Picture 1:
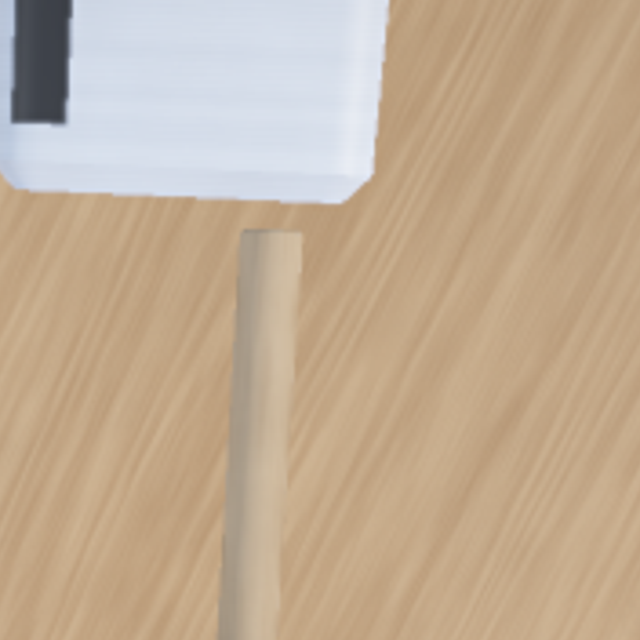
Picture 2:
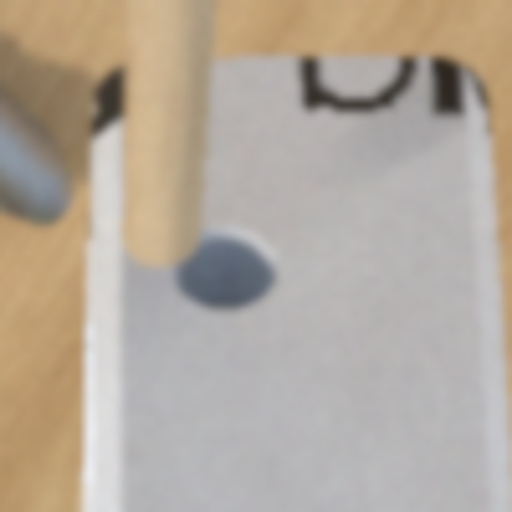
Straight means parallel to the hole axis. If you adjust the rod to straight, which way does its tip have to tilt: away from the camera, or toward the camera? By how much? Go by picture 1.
Toward the camera, 5 degrees

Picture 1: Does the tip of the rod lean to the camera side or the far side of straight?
It leans to the far side, by 5°.

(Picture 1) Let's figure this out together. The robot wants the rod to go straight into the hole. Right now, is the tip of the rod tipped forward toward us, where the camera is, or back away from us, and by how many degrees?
Back away from us, 5 degrees.

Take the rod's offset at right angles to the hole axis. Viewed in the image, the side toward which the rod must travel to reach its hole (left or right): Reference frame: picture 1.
Left
